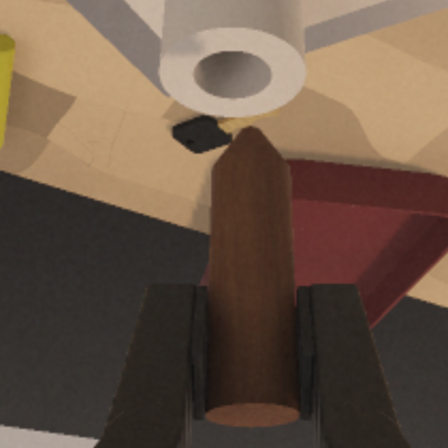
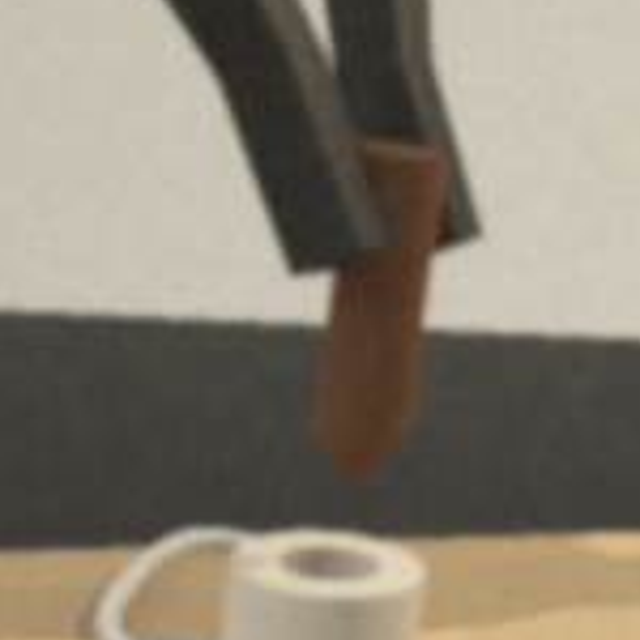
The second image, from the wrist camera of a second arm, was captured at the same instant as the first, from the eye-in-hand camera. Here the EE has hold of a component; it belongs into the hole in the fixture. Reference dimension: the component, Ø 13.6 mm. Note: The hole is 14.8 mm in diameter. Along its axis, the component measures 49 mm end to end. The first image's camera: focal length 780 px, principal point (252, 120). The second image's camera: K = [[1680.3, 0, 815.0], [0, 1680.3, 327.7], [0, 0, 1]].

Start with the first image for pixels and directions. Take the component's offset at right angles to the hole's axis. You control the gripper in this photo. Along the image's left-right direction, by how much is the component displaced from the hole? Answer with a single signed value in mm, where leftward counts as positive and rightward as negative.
-3.4 mm
